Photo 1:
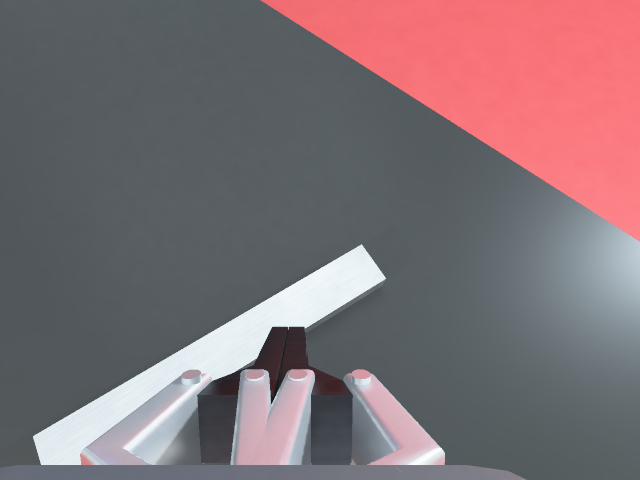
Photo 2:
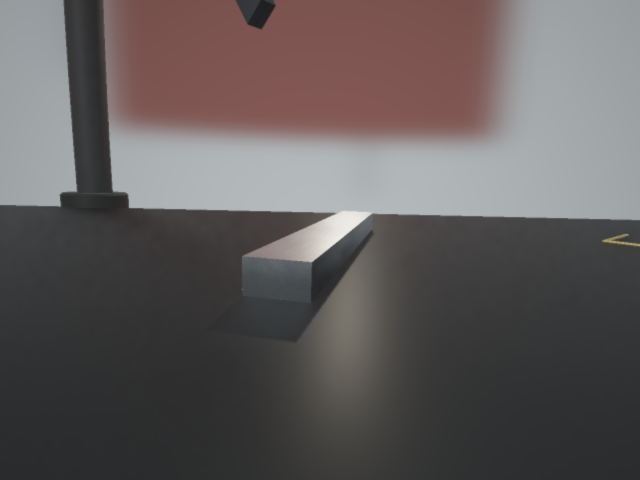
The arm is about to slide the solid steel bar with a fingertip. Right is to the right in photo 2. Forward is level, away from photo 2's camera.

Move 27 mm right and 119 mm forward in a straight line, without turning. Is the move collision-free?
Yes
